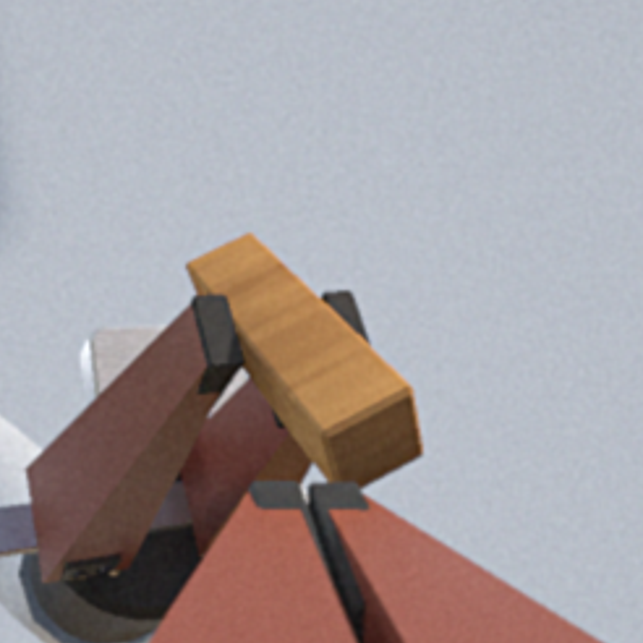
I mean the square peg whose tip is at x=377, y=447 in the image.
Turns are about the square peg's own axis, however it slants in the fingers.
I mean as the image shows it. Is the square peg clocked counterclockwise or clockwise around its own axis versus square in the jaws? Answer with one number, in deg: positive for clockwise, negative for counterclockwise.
-26.7
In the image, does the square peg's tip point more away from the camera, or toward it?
Toward
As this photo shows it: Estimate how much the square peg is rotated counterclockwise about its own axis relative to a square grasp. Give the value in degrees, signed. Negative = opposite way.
26.7
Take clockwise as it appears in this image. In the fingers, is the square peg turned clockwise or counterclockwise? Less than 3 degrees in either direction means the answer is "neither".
Counterclockwise
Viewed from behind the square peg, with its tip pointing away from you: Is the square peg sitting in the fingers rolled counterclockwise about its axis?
No
